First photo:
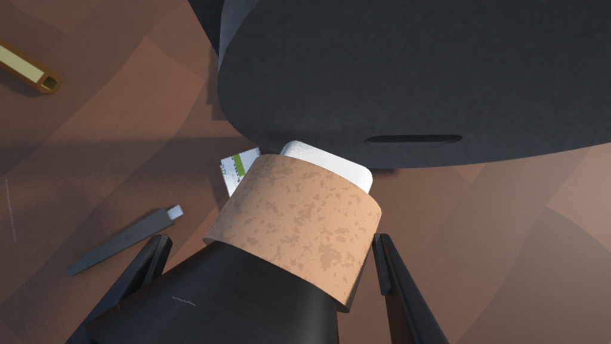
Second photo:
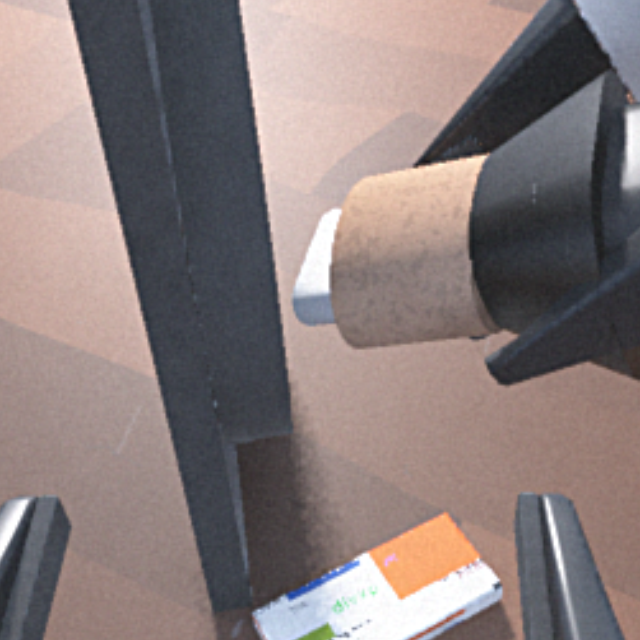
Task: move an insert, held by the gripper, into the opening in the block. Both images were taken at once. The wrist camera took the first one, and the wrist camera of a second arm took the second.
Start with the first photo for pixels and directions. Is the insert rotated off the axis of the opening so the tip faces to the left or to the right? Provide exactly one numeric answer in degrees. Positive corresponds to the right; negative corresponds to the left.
19

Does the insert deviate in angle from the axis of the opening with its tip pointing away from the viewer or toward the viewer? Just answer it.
Away

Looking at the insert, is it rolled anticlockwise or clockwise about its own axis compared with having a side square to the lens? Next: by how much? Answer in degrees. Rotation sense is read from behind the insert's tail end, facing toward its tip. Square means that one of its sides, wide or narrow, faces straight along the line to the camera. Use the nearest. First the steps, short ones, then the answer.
Across its tip, its midline runs from (289, 145) to (370, 177)
Square to the camera, that would run from (289, 141) to (368, 180)
So it's rolled about 8° anticlockwise
Final answer: 8° anticlockwise

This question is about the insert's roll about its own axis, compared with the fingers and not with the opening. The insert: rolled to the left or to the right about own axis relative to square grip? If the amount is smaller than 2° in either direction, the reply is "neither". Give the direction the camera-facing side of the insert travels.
Right

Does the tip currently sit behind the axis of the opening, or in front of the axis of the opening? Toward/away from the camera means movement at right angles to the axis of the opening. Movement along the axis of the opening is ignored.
In front

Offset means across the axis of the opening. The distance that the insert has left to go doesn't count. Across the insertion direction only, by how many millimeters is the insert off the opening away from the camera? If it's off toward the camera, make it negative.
-15.5 mm
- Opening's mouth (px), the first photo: (412, 140)
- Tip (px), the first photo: (328, 161)
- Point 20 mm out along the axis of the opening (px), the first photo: (416, 195)
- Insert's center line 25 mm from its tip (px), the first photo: (296, 227)
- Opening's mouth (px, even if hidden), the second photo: (261, 219)
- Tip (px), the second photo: (317, 267)
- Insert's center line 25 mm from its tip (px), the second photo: (428, 250)
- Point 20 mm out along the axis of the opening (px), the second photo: (346, 208)
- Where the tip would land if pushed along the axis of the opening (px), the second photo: (271, 273)
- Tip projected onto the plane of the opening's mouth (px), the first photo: (328, 133)

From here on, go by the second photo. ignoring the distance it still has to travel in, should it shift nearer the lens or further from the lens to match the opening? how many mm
further from the lens, 29.7 mm

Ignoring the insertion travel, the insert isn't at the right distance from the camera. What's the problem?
It's too close to the camera.

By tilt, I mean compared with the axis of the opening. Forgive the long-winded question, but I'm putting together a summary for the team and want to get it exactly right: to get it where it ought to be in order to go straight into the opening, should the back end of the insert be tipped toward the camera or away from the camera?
Away

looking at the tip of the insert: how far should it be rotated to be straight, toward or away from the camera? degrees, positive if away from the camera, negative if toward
-32°
